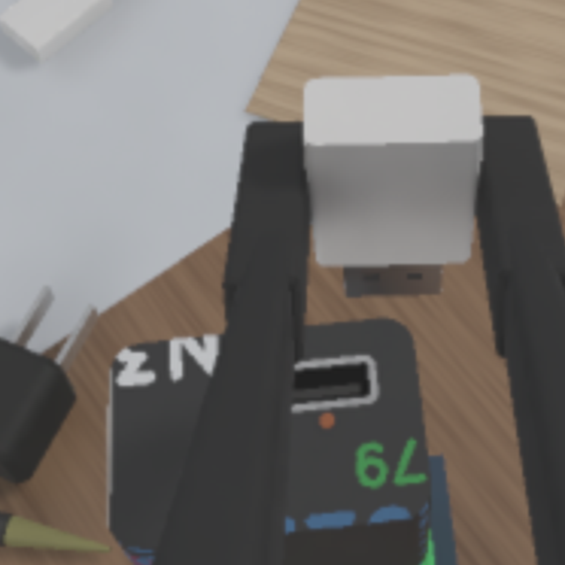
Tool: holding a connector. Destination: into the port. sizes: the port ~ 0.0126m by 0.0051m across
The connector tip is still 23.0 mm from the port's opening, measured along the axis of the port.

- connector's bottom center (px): (392, 280)
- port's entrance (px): (324, 383)
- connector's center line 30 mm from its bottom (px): (392, 157)
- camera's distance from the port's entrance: 18.5 cm
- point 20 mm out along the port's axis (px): (315, 326)
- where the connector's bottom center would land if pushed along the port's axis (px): (394, 350)
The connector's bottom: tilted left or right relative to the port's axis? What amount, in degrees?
left, 1 degree
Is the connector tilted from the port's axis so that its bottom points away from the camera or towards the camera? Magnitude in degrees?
towards, 1 degree
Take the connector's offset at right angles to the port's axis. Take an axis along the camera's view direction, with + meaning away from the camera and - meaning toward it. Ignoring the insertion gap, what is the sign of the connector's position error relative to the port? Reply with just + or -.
+
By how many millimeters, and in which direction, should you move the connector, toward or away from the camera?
4 mm toward the camera
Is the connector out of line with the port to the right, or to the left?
right
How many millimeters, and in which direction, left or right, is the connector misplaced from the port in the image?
10 mm, right
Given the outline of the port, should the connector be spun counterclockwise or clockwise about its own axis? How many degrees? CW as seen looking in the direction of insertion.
counterclockwise, 4 degrees
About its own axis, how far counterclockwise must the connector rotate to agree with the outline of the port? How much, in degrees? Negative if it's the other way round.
4
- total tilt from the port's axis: 1 degree
